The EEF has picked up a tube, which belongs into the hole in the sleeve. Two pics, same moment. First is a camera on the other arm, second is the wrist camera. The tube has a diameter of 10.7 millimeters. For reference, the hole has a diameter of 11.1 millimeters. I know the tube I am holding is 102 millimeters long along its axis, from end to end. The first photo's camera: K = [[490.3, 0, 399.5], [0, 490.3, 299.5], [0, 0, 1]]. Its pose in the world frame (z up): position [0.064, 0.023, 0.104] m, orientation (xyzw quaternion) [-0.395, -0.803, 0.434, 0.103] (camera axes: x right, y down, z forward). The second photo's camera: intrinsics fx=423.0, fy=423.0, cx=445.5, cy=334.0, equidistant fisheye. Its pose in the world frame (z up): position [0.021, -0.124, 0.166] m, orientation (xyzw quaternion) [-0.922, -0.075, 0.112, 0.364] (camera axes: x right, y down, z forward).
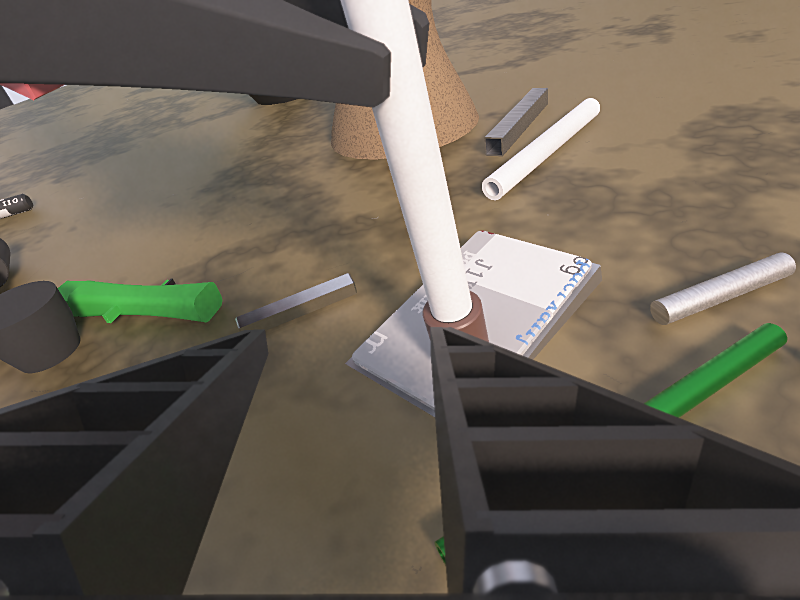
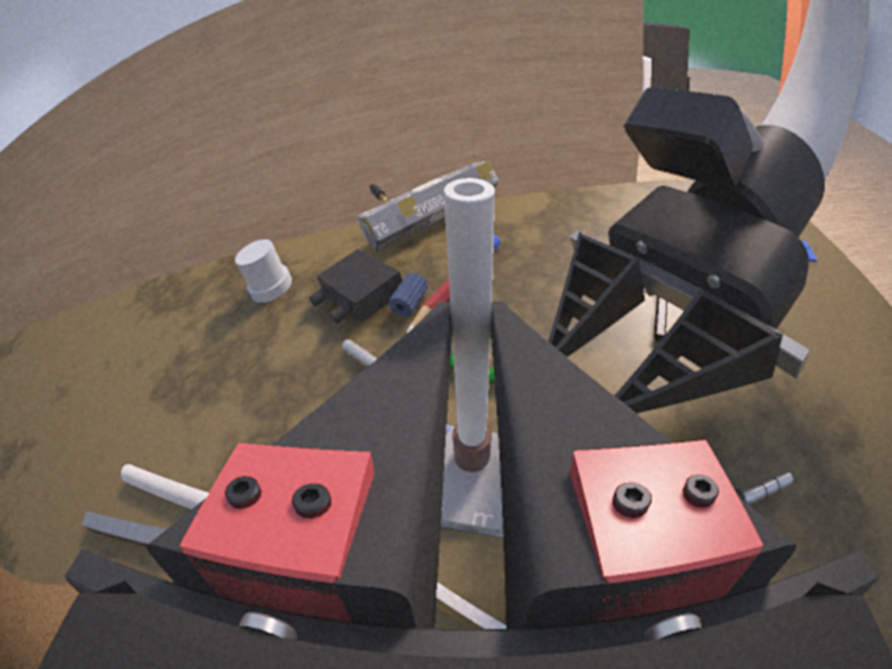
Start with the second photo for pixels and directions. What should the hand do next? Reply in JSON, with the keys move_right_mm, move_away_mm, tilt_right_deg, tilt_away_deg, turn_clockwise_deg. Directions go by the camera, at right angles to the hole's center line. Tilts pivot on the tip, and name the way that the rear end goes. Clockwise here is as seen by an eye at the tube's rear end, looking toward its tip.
{"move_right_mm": 0.0, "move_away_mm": 0.0, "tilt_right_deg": 0, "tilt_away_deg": 0, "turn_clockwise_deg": 0}
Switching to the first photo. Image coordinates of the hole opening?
[451, 307]
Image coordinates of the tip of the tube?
[451, 307]
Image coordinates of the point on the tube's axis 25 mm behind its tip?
[431, 228]
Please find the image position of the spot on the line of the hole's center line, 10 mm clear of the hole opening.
[444, 278]
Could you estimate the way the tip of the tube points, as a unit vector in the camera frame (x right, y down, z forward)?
[0.25, 0.72, 0.65]
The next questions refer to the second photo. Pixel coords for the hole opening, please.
[472, 434]
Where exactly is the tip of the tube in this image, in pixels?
[472, 434]
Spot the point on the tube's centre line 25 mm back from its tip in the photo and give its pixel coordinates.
[471, 398]
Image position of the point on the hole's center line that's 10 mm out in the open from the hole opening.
[472, 421]
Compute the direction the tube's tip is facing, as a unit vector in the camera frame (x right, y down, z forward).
[0.05, 0.68, 0.73]
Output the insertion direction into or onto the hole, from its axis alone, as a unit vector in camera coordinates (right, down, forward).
[0.05, 0.68, 0.73]
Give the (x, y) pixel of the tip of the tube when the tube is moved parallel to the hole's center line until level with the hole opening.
[472, 434]
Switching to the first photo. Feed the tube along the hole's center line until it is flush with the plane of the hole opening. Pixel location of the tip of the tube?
[451, 307]
